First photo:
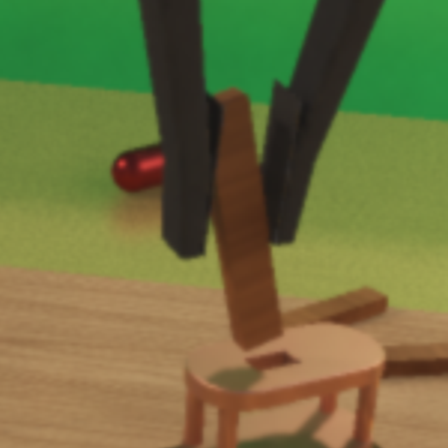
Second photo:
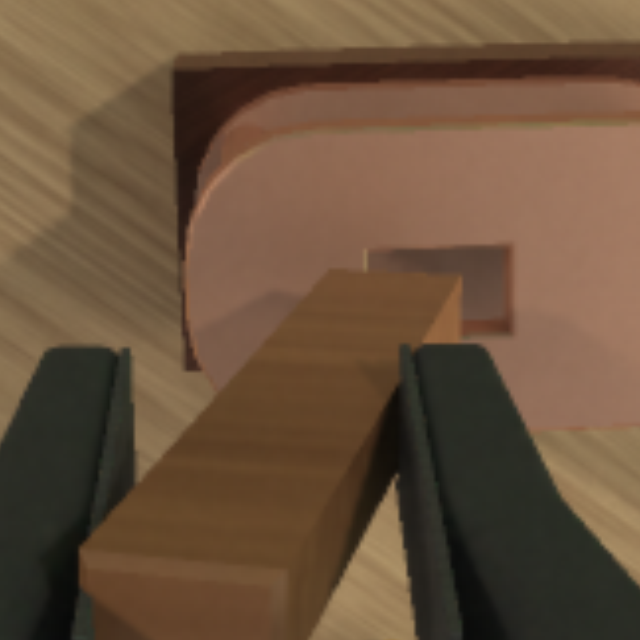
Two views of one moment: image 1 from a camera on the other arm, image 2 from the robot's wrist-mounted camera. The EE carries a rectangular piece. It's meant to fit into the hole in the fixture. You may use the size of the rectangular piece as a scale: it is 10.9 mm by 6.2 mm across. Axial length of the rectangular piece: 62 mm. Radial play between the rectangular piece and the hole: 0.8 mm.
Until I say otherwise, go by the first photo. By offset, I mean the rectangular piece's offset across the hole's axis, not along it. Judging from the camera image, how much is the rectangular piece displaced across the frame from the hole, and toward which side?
3.7 mm toward the left
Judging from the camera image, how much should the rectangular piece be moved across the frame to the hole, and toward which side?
3.7 mm toward the right
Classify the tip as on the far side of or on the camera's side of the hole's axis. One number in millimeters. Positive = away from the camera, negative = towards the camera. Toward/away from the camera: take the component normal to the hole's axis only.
-1.9
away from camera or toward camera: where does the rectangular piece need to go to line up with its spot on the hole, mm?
away from camera, 1.9 mm
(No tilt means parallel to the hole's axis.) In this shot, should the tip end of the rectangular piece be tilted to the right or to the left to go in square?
It should be tilted to the left.
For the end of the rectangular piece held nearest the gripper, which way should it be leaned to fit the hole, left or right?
right
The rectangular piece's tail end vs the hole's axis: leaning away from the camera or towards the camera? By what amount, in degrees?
towards, 8 deg
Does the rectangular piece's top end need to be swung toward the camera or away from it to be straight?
The top end needs to be swung away from the camera.
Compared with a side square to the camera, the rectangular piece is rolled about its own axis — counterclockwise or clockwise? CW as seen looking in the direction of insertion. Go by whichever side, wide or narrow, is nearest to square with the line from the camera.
counterclockwise
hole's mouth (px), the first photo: (271, 360)
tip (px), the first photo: (258, 340)
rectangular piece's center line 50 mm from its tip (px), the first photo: (228, 148)
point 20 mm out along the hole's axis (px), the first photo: (278, 284)
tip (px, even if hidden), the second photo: (396, 306)
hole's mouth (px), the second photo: (439, 293)
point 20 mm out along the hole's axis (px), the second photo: (465, 358)
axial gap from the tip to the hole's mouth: 5.9 mm
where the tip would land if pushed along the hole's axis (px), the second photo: (391, 289)
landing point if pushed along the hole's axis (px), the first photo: (256, 362)
